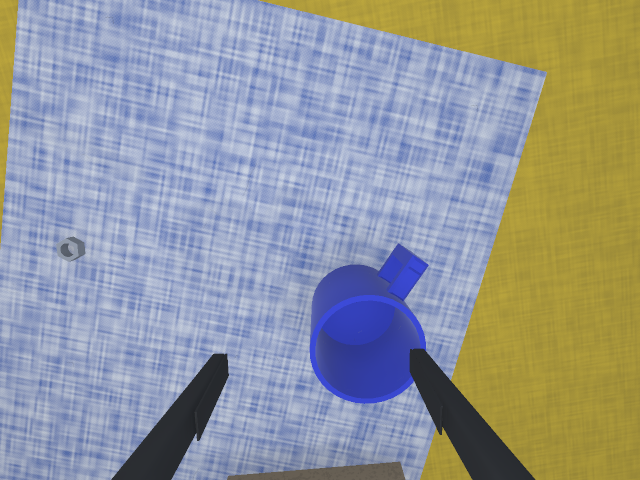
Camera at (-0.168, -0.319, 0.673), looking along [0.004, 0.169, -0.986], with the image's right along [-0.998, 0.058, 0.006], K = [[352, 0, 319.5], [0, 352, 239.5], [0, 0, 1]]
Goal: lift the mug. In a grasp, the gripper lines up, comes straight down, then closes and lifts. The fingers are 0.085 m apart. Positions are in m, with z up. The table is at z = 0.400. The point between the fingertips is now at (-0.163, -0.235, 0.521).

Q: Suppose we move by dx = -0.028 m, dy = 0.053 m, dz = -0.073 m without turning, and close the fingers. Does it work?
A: No.
